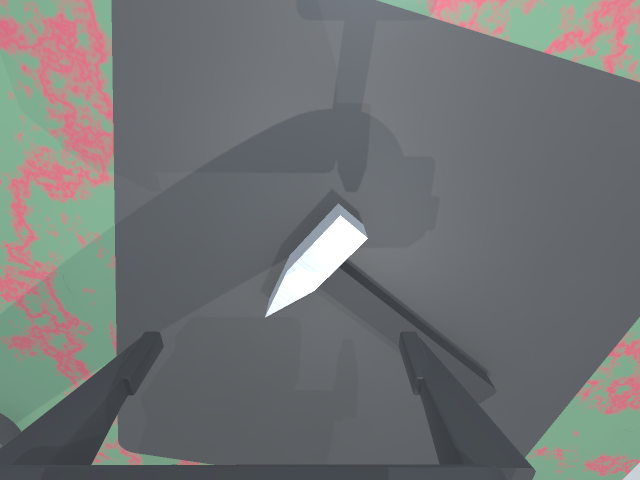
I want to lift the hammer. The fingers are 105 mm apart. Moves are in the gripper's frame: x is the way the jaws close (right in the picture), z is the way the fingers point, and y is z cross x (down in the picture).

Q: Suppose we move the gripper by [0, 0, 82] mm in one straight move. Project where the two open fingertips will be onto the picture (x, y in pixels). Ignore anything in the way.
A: [216, 255] and [371, 255]

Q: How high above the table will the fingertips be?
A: 19 mm

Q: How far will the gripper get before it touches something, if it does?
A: All the way

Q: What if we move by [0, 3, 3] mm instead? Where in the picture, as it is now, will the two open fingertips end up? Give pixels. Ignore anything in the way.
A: [167, 340] and [396, 340]

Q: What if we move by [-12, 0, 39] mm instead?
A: [172, 291] and [361, 291]

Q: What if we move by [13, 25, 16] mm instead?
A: [210, 354] and [411, 354]

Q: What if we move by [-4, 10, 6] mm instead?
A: [163, 347] and [386, 347]
